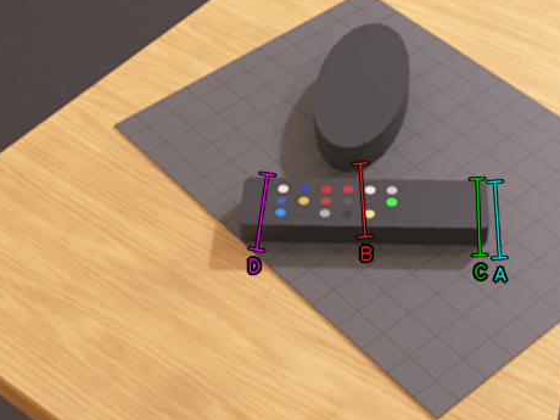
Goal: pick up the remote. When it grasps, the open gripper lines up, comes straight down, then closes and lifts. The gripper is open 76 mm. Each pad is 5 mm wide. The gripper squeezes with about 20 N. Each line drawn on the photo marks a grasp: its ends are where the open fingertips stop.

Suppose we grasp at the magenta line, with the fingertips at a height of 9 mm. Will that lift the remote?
Yes.
